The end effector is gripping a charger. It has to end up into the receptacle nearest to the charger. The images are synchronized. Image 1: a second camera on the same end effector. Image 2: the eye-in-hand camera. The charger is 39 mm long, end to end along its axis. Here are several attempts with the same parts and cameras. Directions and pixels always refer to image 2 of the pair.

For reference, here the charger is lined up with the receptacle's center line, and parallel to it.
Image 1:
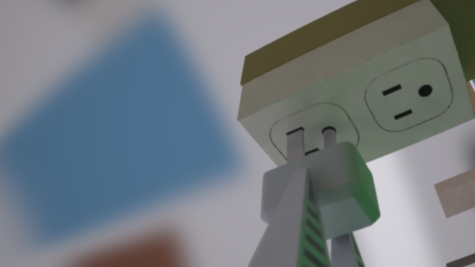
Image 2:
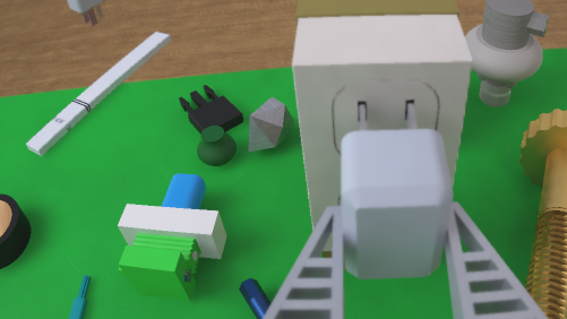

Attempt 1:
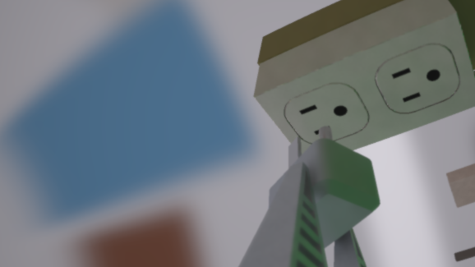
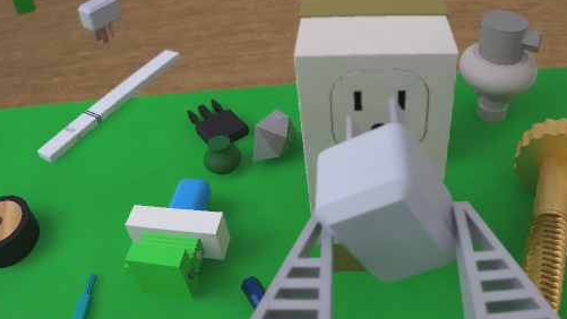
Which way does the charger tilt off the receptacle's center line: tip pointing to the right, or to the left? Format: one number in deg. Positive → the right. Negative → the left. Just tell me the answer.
0
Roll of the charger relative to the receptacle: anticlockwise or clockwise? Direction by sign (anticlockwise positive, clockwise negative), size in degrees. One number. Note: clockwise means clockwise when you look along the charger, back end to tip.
28
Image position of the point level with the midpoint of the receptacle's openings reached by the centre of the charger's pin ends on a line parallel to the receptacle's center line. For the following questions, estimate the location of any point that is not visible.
[381, 101]
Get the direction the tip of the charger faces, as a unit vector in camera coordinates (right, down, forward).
[-0.01, -0.65, 0.76]
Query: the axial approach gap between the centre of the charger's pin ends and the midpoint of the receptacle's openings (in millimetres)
12
